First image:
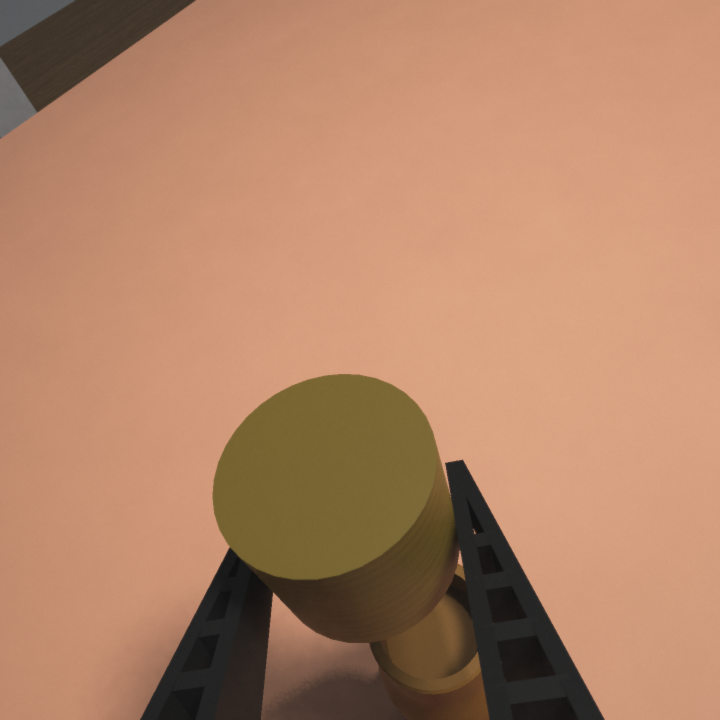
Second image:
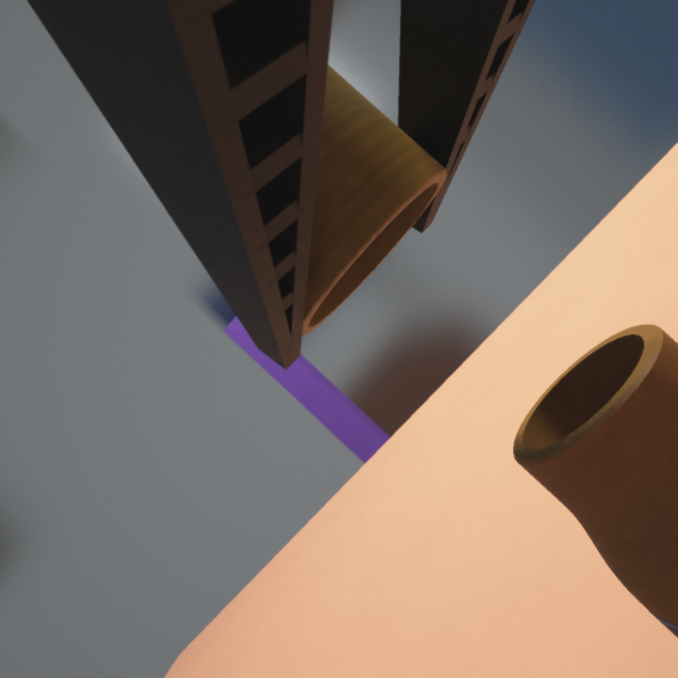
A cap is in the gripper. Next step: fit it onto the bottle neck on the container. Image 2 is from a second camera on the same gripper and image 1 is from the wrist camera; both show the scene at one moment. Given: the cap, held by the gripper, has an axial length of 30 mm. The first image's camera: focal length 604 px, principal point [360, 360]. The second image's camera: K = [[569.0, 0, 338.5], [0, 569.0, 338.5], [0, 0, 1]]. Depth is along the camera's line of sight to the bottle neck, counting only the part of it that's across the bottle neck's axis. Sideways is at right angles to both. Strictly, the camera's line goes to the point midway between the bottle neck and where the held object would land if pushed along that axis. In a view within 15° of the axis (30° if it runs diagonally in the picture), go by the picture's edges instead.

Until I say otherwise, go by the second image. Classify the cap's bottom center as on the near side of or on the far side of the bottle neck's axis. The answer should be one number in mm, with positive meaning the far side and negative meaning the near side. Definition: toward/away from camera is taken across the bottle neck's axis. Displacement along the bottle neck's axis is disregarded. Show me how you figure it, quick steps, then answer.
The second image: bottom at [373, 257], bottle neck at [579, 391]
The first image: bottom at [365, 543], bottle neck at [430, 620]
Let g be the gap along the axis, d the offset away from the second image's camera, and s the offset downward in the second image
s ≈ 6.6 mm
In the second image it looks 38.1 mm out along the axis: 0.96 g + 0.29 d - 0.01 s = 38.1
In the first image it looks -5.0 mm across the axis (right is positive): 0.79 d - 0.61 s = -5.0
Solving: g = 40.1 mm, d = -1.2 mm
Final answer: -1.2

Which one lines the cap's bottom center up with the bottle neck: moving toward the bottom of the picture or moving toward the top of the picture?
up
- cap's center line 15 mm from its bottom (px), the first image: [345, 508]
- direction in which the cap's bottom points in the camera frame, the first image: [0.24, 0.64, 0.73]
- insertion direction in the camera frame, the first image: [0.24, 0.64, 0.73]
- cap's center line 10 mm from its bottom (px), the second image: [329, 218]
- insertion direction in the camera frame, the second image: [0.73, 0.68, -0.05]
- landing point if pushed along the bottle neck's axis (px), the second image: [551, 420]
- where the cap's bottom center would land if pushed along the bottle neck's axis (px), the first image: [403, 612]
